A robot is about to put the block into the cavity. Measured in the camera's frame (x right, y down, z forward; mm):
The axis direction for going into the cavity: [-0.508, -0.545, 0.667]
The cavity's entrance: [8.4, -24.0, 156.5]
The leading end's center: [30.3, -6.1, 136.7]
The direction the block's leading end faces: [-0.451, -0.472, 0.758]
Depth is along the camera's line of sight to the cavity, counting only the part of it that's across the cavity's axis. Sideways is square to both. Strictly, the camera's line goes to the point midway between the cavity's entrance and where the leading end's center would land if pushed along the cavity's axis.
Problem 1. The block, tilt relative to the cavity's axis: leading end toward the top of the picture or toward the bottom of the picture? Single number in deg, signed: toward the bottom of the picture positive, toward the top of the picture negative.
2.1

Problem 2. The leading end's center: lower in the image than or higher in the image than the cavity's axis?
Higher

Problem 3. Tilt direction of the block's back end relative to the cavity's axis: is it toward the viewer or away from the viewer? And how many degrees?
Toward, 7.1°

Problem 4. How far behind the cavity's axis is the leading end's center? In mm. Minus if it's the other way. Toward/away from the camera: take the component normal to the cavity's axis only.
4.6
